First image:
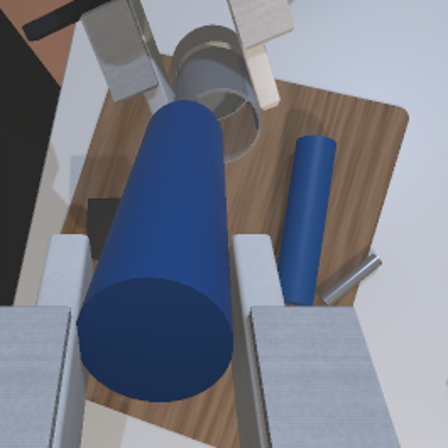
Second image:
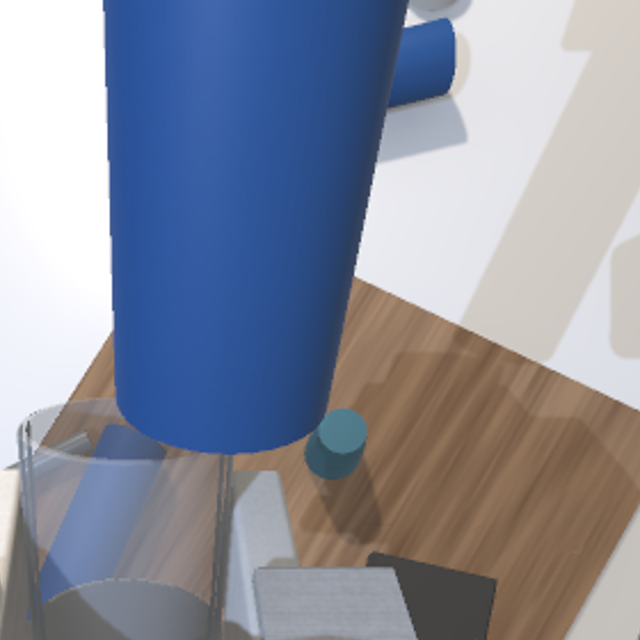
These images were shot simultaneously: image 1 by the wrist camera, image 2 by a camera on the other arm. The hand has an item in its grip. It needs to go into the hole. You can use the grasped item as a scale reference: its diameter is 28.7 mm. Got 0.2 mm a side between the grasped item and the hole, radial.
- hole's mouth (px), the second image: (126, 425)
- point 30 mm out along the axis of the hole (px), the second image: (127, 193)
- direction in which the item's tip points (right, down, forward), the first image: [0.08, -0.55, 0.83]
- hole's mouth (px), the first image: (219, 129)
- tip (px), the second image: (220, 394)
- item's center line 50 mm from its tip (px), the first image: (175, 195)
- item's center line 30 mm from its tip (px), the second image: (240, 147)
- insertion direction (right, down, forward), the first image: [-0.01, -0.74, 0.68]

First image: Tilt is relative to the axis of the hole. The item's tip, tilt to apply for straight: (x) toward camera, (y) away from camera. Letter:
x
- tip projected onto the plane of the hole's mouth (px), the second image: (217, 434)
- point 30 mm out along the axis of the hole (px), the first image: (226, 177)

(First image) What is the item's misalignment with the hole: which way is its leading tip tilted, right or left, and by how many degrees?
Right, 3 degrees
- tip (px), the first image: (183, 140)
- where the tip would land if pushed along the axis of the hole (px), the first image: (183, 132)

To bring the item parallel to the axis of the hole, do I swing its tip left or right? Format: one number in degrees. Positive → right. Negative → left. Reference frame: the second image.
0
